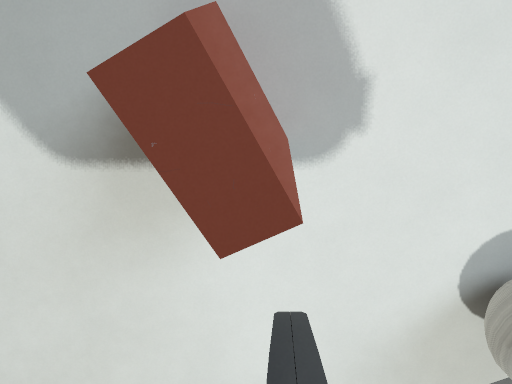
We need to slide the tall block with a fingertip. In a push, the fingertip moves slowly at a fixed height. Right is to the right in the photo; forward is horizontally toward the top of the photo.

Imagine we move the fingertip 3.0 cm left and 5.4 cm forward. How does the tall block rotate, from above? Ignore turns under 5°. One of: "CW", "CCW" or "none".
CW

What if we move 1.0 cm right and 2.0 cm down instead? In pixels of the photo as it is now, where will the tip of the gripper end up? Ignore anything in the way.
(312, 280)
